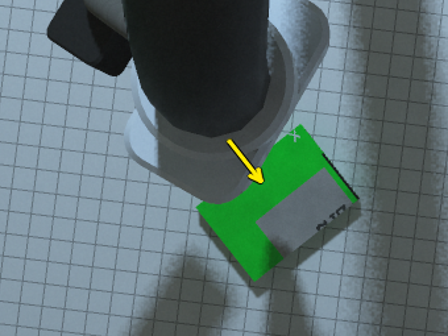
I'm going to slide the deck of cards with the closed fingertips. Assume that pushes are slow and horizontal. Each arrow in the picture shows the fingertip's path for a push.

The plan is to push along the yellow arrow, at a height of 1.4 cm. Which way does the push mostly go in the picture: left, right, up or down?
down

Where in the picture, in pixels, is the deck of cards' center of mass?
(278, 201)

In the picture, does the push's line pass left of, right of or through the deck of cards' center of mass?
Through it

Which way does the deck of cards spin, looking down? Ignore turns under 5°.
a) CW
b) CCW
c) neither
c
